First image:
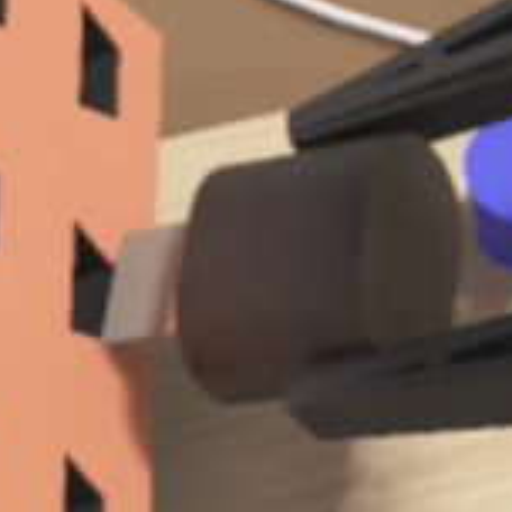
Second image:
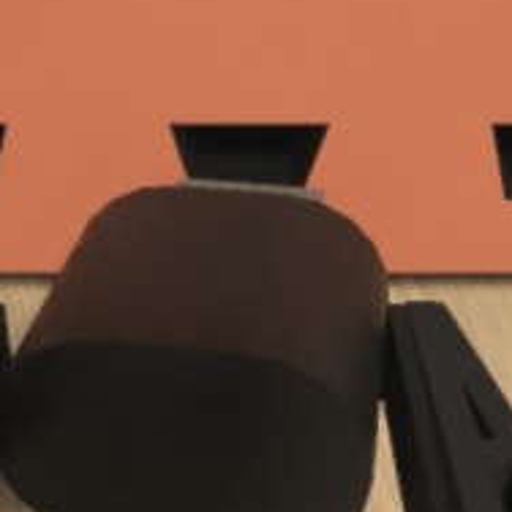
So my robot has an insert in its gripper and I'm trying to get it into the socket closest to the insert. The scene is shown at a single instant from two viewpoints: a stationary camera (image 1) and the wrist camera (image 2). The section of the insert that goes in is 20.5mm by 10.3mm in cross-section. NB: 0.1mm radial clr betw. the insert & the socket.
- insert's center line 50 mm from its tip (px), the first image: (383, 261)
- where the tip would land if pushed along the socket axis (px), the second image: (250, 208)
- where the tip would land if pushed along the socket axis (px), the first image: (117, 305)
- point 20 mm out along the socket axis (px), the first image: (192, 252)
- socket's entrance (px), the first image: (92, 289)
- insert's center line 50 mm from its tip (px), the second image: (184, 427)
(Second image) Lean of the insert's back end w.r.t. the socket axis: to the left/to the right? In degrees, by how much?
left, 10°
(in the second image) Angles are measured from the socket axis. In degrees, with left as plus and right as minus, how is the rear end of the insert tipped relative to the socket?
+10°
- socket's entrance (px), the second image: (248, 162)
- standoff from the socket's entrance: 2 mm
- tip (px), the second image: (251, 215)
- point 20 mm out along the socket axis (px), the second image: (254, 227)
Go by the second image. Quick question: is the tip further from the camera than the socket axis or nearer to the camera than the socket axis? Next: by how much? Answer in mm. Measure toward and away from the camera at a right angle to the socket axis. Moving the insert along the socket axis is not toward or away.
further, 7 mm
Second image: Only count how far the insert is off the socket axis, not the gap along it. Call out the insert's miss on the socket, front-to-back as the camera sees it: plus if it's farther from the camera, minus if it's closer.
+7 mm
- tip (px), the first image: (128, 301)
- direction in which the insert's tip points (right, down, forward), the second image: [0.18, -0.56, 0.81]
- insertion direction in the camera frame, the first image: [-0.82, 0.25, 0.51]
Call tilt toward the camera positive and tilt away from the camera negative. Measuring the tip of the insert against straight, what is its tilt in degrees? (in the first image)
-6°
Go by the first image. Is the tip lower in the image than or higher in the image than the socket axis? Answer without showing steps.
lower
